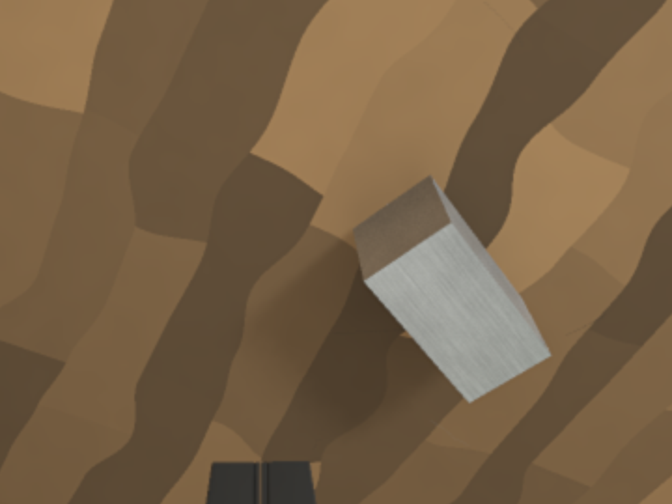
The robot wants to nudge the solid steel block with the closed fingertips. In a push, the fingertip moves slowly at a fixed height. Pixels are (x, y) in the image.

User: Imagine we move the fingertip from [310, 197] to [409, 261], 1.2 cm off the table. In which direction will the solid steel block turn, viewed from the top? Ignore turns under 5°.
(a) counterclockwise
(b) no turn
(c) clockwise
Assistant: b
